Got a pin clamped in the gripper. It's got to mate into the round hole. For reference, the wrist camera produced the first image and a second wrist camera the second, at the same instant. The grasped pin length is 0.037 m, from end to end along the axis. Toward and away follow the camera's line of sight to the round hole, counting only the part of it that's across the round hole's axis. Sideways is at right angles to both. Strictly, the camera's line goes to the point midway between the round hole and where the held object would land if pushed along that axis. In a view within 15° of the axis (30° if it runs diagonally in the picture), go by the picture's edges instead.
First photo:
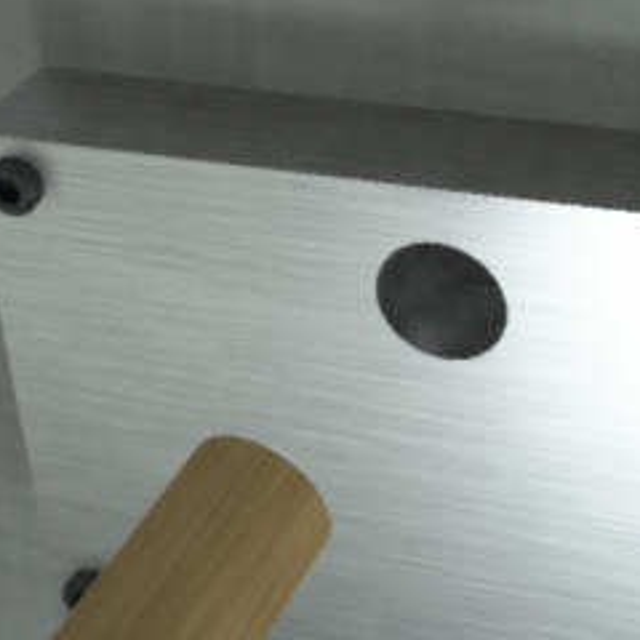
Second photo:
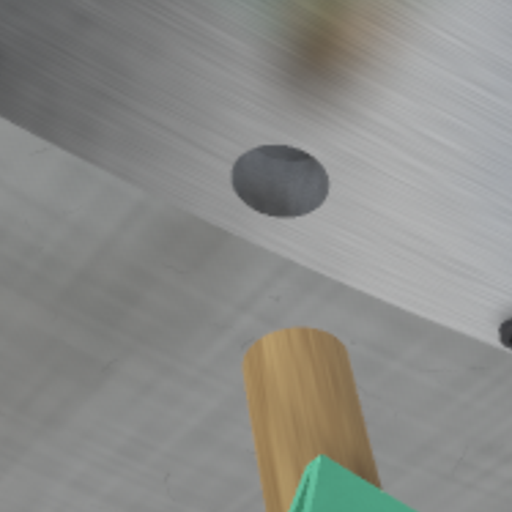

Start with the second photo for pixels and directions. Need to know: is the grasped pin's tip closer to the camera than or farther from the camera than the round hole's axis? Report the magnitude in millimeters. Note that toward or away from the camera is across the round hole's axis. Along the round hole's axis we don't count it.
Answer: Farther, 3.2 mm
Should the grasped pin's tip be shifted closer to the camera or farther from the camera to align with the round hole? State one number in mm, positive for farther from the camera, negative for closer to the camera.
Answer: -3.2
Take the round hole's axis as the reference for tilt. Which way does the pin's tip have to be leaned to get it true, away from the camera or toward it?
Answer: Toward
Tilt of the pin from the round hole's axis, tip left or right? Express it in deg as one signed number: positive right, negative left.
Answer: -11
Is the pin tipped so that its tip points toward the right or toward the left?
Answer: Its tip points toward the left.
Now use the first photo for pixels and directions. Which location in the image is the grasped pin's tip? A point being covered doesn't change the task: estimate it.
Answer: [261, 495]
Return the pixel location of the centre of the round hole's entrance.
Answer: [441, 301]
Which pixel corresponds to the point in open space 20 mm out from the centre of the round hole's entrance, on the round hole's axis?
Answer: [364, 436]
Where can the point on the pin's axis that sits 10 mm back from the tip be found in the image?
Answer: [193, 592]
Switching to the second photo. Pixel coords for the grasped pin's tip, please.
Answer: [295, 364]
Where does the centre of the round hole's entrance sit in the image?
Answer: [280, 182]
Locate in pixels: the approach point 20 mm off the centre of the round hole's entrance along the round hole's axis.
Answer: [268, 286]
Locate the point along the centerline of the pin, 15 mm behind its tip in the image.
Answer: [314, 456]
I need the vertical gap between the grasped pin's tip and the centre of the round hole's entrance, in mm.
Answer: 29.9 mm
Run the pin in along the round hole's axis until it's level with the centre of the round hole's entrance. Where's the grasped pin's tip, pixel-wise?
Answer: [308, 201]
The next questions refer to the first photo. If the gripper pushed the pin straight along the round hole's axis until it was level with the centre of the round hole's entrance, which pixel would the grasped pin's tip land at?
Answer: [391, 286]
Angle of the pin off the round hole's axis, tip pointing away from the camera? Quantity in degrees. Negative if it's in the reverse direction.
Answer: -11
